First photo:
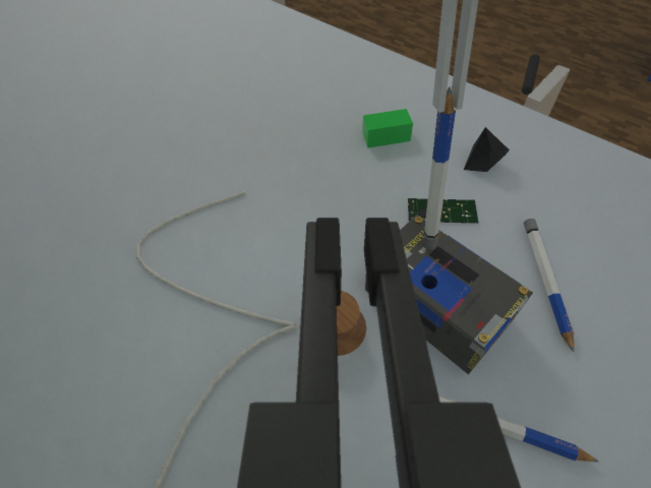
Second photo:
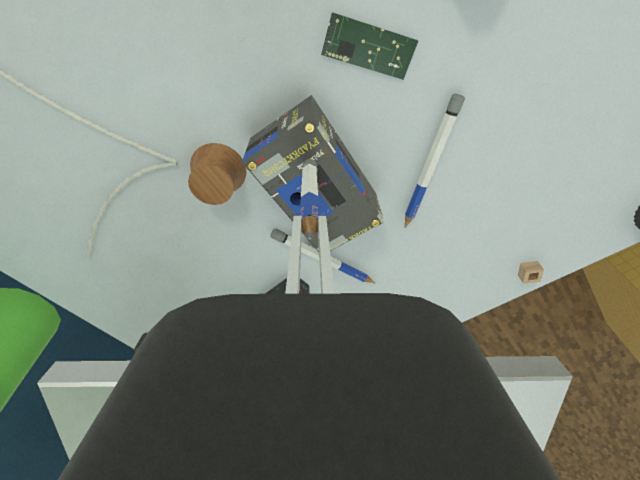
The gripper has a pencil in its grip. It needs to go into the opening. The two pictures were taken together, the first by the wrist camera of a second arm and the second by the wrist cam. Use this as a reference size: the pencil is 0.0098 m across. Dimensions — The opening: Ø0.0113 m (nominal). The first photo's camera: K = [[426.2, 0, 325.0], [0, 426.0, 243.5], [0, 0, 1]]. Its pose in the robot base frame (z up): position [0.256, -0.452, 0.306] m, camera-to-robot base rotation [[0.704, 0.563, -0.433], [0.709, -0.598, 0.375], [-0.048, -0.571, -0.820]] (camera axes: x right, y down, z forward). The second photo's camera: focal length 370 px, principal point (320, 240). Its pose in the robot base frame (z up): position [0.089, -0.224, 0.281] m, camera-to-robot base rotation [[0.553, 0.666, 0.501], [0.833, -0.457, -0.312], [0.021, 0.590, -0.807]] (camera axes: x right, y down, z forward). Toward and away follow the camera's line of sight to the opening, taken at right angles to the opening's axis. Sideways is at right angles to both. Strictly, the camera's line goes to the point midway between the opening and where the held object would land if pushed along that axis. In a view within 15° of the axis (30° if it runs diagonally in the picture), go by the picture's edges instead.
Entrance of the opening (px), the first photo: (429, 281)
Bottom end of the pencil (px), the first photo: (429, 245)
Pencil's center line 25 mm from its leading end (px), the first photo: (433, 219)
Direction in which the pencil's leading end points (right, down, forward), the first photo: [0.08, 0.72, 0.69]
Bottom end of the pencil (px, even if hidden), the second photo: (309, 165)
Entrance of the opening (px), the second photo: (297, 199)
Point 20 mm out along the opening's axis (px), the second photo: (296, 213)
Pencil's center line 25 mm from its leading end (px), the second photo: (309, 175)
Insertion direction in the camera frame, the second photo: [-0.02, -0.59, 0.81]
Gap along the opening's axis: 2.5 mm
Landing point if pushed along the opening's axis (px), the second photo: (309, 164)
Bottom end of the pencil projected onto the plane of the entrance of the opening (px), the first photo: (429, 247)

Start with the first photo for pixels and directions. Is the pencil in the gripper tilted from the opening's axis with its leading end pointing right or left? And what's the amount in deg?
6° right

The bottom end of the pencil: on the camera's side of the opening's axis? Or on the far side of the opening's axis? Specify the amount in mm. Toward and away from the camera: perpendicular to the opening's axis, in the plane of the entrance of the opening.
27.8 mm to the far side

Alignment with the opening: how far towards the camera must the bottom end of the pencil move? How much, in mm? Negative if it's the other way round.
27.8

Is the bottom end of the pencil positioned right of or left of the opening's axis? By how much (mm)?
6.5 mm left

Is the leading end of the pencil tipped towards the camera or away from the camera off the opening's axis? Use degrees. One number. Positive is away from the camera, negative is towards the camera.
-10

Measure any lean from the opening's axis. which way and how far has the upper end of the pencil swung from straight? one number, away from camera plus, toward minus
+10°

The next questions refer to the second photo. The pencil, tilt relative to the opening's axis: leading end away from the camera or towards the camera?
Away

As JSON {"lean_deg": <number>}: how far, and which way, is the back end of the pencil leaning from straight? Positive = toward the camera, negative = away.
{"lean_deg": 11}
